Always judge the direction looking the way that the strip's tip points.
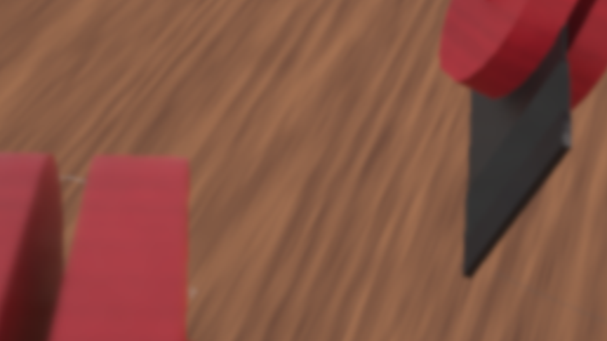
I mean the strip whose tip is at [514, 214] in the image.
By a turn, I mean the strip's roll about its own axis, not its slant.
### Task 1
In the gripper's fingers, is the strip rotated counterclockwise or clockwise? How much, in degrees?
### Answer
5° clockwise
